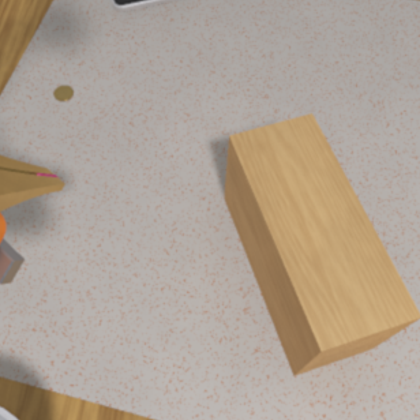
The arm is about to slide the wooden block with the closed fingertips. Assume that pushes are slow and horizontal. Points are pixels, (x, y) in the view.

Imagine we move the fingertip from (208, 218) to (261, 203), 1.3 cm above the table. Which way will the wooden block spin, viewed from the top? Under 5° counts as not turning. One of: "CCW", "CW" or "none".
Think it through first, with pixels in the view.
In the view, it goes mostly right.
The center of mass is at (303, 245). Projected to the push's height, it's at (295, 262).
The push's line passes above the center of mass.
Pushing right, above the center of mass, turns it clockwise.
Answer: CW
